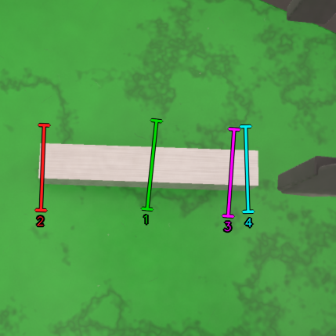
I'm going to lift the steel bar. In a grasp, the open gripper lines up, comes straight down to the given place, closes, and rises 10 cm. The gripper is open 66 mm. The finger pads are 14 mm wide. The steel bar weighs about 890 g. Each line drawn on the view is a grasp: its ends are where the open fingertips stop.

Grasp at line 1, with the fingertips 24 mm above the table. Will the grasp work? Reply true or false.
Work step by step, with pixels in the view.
Open fingertips: (147, 209) and (156, 120)
Way in: clear.
The fingers overlap it by 5 mm from their tips.
Width at the pads: 26 mm
Once gripped, the pads press on it about 5° from head-on.
Weight: about 890 g
Center of mass: (146, 167), 3 mm horizontally from the middle of where it's gripped
The pads can hold that.
Answer: true
